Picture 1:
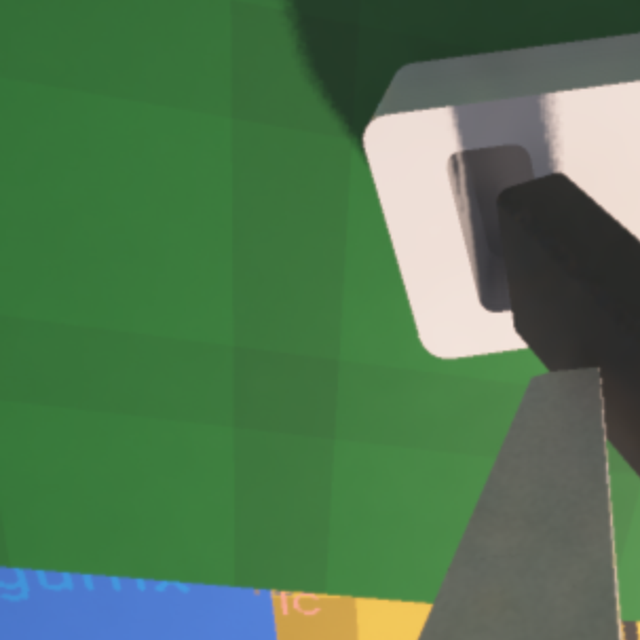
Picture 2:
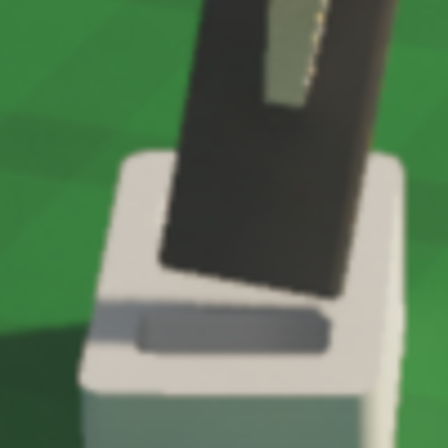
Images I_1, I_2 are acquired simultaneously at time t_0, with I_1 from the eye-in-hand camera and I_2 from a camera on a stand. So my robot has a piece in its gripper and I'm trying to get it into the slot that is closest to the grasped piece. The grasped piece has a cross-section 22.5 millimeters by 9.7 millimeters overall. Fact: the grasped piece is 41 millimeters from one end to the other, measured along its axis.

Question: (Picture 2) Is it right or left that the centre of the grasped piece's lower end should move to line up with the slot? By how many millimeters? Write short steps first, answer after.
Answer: Tip at [249, 285], slot at [234, 334]
Gap along the axis ≈ 4.3 mm
Pushed straight in, it lands at [250, 317]
Its miss has a component of 16.5 px right
Scale that way ≈ 8.32 px/mm
Offset = 16.5 / 8.32 = 2.0 mm
Final answer: Left, 2.0 mm

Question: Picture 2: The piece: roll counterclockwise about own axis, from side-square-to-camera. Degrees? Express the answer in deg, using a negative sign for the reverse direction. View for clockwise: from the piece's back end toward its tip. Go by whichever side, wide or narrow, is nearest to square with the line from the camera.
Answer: -5

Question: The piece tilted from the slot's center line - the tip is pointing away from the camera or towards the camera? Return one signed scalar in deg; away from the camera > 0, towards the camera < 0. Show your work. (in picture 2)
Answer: If it were straight, the piece would be seen about 62° from end-on
It's seen about 89° from end-on
Its back end leans 89 - 62 = 27° away from the camera, so its tip points towards the camera
Final answer: -27

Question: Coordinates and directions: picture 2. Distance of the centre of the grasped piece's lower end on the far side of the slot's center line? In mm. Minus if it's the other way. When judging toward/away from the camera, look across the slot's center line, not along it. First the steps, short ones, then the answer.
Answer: Picture 2: tip at [249, 285], slot at [234, 334]
Picture 1: tip at [536, 253], slot at [503, 232]
Let g be the gap along the axis, d the offset away from picture 2's camera, and s the offset to the right in picture 2
s ≈ 2.0 mm
In picture 2 it looks 5.7 mm out along the axis: 0.88 g + 0.48 d = 5.7
In picture 1 it looks 4.5 mm across the axis (right is positive): 0.92 d + 0.39 s = 4.5
Solving: g = 4.3 mm, d = 4.0 mm
Final answer: 4.0

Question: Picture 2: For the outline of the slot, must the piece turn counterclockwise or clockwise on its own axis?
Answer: Counterclockwise
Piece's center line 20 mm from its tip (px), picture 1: [617, 336]
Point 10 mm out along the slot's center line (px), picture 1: [499, 266]
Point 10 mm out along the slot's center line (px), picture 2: [231, 260]
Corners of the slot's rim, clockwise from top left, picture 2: [140, 311], [334, 313], [329, 356], [132, 354]
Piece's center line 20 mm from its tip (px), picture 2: [278, 120]
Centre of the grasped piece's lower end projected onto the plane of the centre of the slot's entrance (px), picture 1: [537, 239]

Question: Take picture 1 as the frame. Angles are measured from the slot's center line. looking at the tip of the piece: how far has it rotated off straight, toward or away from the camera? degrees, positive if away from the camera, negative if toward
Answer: -3°

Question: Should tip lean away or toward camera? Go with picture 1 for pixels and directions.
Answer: away
